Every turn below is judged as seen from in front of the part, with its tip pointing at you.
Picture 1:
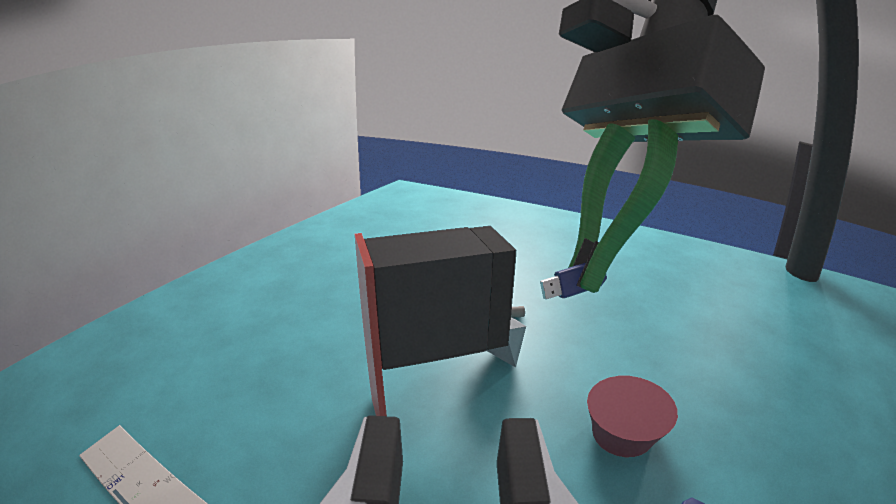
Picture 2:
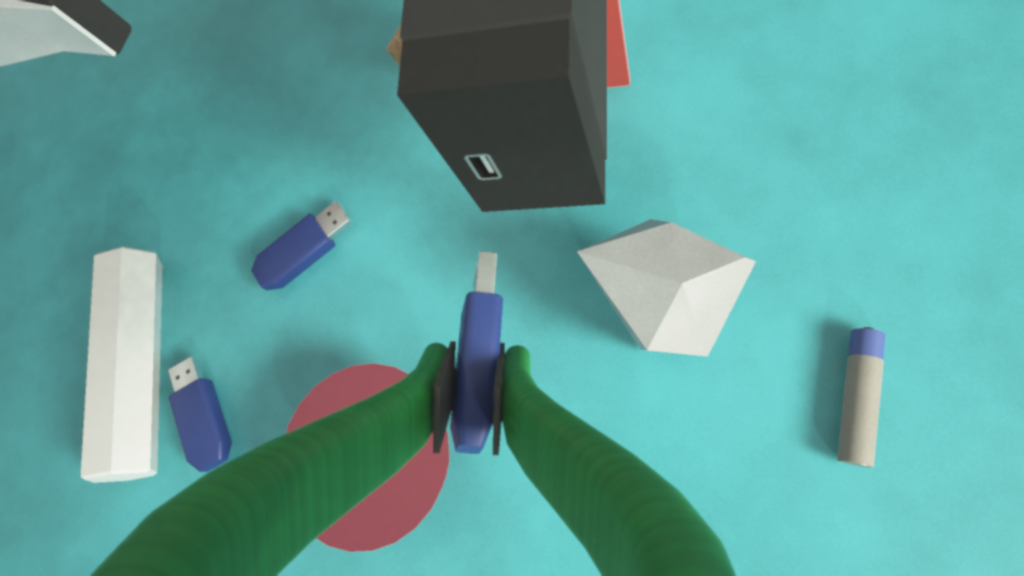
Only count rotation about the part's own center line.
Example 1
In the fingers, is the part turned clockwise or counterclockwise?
counterclockwise
